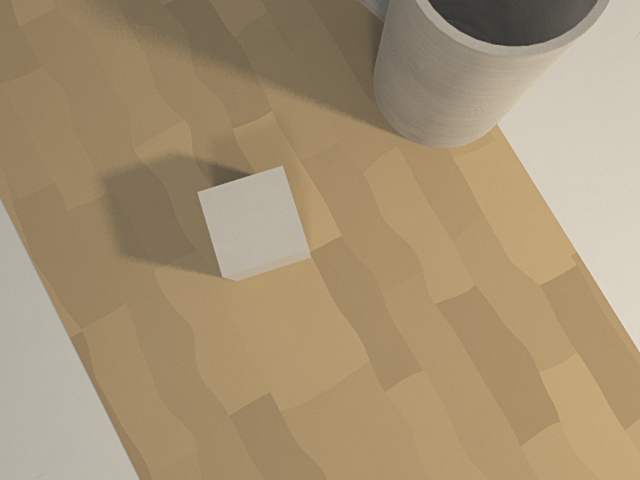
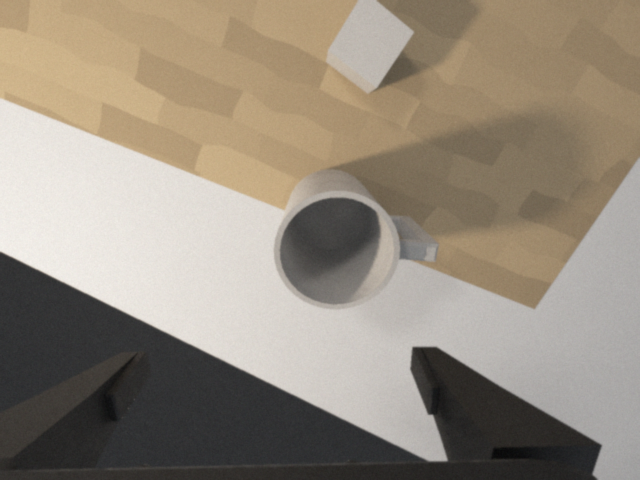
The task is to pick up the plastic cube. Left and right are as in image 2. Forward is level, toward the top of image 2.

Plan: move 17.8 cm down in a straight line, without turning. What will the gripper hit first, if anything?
The mug
